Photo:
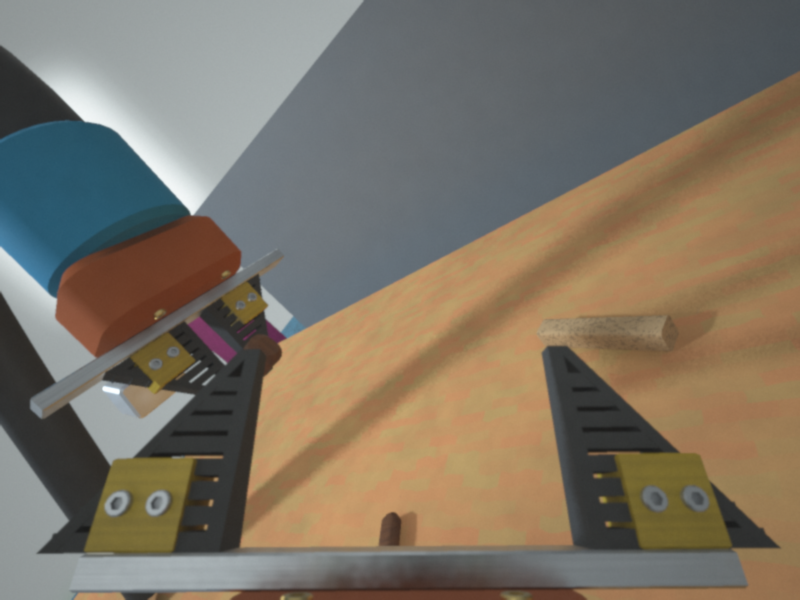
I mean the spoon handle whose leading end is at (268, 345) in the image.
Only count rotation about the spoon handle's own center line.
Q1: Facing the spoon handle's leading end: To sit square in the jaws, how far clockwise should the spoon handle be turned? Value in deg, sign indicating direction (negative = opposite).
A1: 9
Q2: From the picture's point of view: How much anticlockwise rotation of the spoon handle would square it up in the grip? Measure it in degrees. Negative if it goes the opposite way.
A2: -9
